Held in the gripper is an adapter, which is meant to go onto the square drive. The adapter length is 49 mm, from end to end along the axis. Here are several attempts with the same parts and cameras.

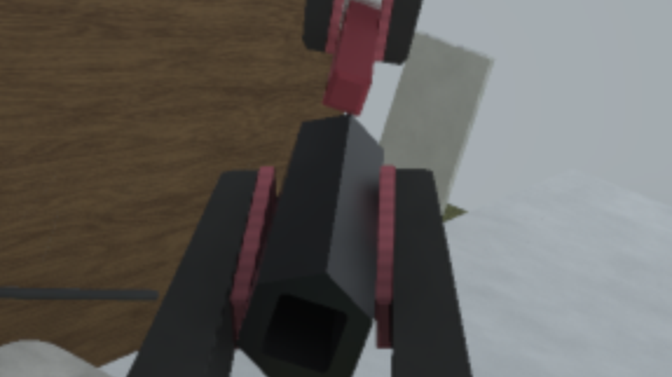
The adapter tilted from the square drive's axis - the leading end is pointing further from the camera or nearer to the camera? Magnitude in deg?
Further, 0.2°
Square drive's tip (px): (346, 94)
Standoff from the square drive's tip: 28 mm

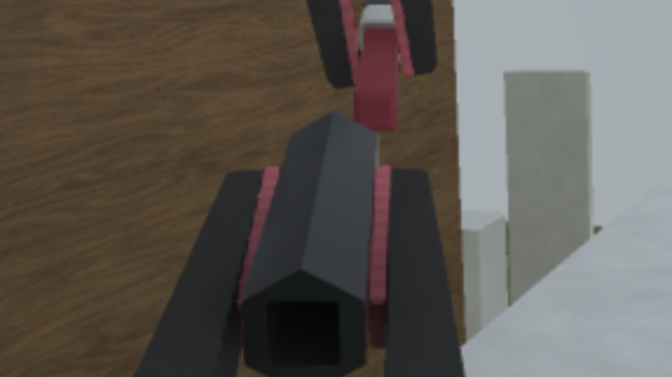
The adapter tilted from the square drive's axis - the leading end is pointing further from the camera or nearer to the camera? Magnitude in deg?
Nearer, 2.8°
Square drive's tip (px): (374, 112)
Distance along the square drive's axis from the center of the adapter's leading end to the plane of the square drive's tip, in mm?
Unclear when looking along the axis: about 16 to 34 mm. A look from the side would help.

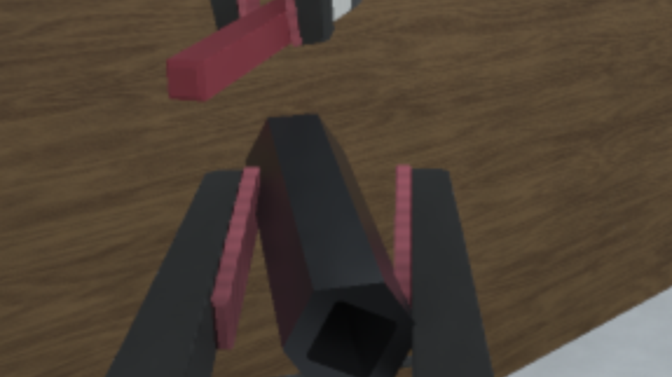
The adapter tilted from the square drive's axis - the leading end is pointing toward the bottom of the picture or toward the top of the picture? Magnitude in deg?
Up, 1.7°
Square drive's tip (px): (183, 82)
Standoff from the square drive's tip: 16 mm

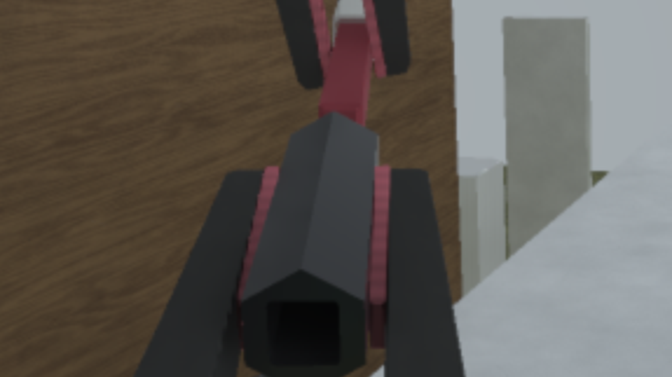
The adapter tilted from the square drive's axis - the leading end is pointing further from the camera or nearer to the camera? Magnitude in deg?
0.0°
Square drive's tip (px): (340, 126)
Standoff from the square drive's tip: 13 mm

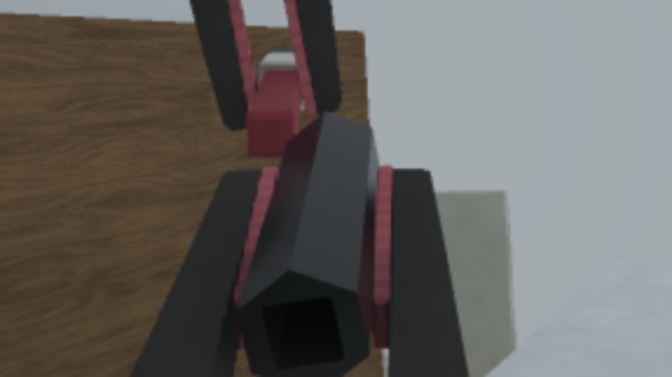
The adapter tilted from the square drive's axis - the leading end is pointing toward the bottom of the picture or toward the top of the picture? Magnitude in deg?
Up, 9.1°
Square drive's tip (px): (270, 135)
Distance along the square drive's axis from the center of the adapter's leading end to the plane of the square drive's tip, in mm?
Unclear when looking along the axis: about 0 to 16 mm. A look from the side would help.

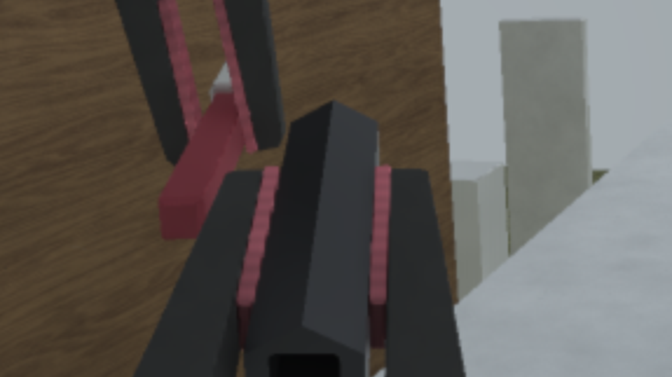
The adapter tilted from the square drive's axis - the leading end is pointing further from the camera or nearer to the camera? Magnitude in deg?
Nearer, 8.3°
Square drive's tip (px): (181, 220)
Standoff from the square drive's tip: 1 mm

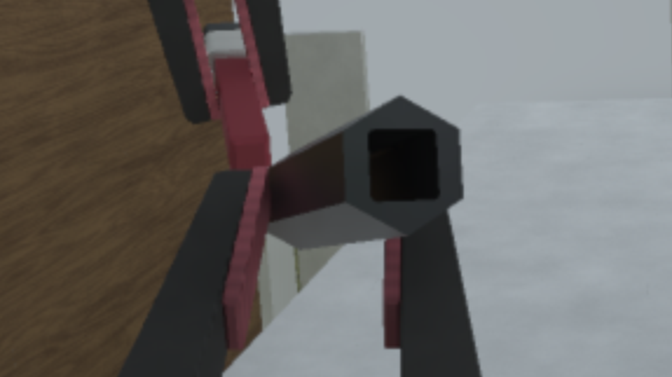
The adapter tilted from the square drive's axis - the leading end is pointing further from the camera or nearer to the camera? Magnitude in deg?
Further, 22.3°
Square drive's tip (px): (250, 157)
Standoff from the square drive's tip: 26 mm

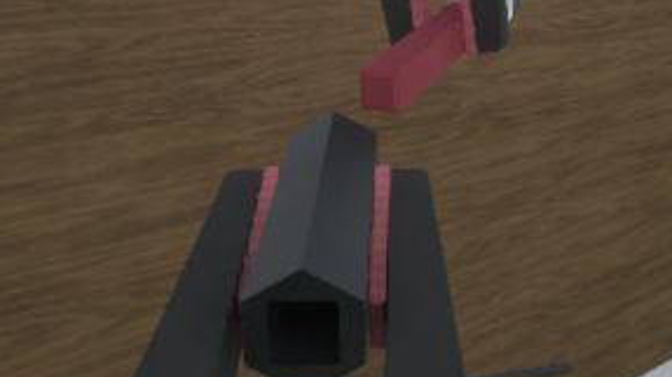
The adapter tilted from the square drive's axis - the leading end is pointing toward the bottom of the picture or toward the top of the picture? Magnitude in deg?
Up, 0.3°
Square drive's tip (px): (378, 91)
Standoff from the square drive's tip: 19 mm
